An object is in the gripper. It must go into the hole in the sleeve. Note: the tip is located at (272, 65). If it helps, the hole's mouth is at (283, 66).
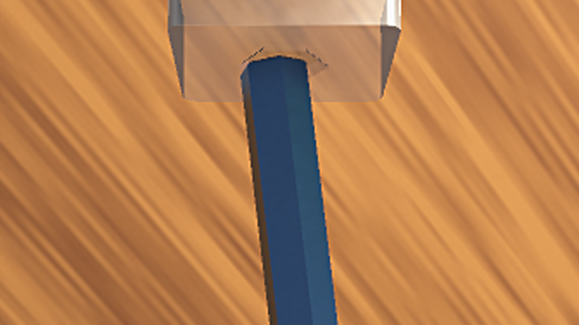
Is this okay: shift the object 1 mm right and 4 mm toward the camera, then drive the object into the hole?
No. That move goes the wrong way. Tilt the object's tail end 7° left and 5° toward the camera, pivoting on its tip. Turn it 17° clockwise, as seen from its tail end. Shift the object 1 mm right and 4 mm away from the camera. Then guide it straight in.

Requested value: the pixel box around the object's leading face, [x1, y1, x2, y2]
[245, 55, 300, 74]

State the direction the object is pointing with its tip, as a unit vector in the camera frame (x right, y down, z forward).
[-0.12, -0.99, 0.03]

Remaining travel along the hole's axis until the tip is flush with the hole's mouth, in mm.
1 mm

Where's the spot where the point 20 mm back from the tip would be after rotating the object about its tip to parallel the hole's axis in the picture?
(272, 256)

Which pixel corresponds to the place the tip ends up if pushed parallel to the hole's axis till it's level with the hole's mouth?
(272, 53)
